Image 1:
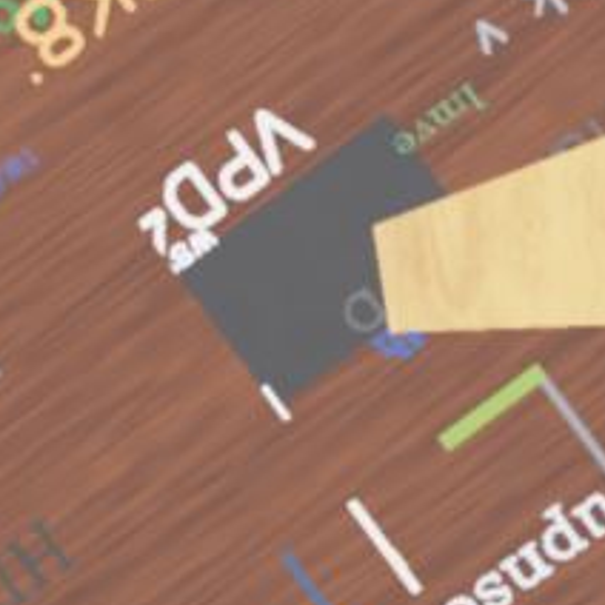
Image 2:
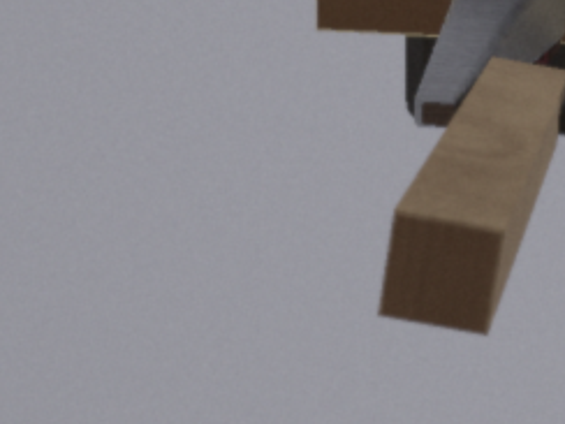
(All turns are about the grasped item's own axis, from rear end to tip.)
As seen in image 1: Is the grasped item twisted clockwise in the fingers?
no
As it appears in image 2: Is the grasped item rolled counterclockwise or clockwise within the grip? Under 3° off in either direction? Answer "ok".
clockwise
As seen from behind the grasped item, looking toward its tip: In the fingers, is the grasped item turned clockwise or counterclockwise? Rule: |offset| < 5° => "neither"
counterclockwise
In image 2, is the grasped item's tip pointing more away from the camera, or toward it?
toward
